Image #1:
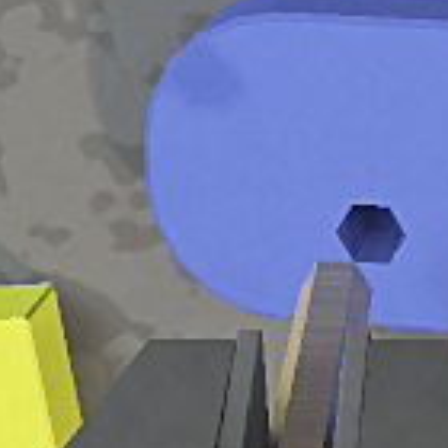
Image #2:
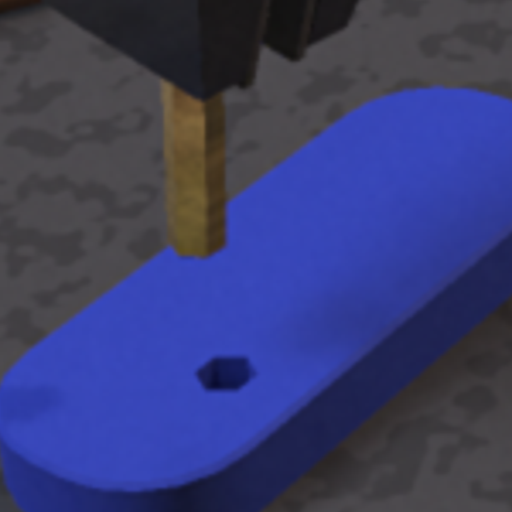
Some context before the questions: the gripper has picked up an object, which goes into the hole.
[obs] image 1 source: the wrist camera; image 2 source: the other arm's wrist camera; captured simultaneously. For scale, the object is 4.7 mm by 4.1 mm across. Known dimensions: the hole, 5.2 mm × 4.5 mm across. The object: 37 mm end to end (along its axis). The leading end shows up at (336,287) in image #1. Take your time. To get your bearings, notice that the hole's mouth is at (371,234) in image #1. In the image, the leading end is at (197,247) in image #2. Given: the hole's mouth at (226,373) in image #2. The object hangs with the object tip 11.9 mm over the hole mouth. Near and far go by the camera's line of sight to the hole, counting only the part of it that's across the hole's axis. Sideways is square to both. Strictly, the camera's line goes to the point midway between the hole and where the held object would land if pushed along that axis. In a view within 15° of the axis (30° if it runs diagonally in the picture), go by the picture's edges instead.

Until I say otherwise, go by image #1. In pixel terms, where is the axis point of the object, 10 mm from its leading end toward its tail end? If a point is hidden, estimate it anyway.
(324,359)

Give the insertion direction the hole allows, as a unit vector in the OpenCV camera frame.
[0.11, -0.30, 0.95]

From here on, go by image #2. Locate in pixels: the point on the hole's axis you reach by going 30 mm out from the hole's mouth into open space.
(185,54)

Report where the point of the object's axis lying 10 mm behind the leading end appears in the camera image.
(194,132)

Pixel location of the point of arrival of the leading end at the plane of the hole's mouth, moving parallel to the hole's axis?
(213,366)

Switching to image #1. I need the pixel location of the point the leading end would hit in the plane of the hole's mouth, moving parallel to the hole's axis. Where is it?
(372,215)

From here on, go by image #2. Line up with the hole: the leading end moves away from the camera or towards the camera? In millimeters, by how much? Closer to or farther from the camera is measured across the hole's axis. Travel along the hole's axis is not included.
1.1 mm towards

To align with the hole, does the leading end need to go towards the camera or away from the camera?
Towards

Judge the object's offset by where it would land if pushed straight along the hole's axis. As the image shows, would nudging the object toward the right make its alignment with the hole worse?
No

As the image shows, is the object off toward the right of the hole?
No

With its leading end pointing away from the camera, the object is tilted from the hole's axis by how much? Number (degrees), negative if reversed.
-6

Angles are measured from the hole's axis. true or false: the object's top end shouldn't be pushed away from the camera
true

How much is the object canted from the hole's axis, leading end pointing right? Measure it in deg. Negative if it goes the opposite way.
-5

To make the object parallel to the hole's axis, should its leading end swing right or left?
Right
